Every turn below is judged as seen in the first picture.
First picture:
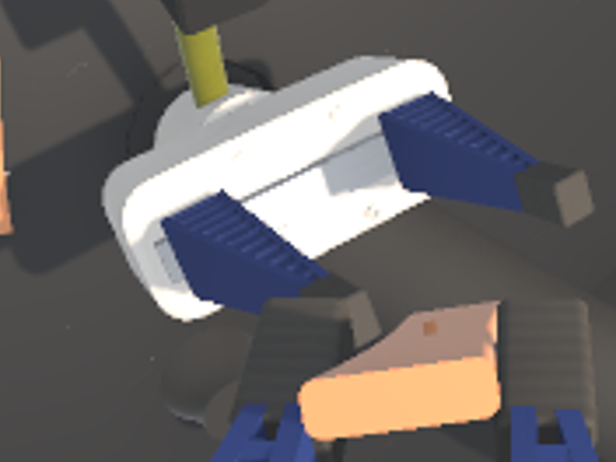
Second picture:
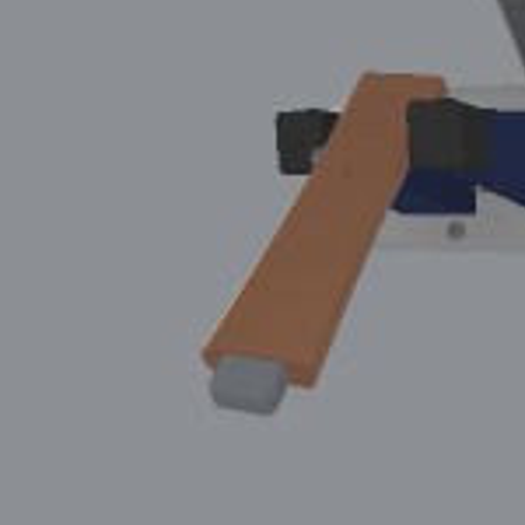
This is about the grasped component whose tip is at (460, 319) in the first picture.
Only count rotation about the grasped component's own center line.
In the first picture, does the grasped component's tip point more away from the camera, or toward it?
away
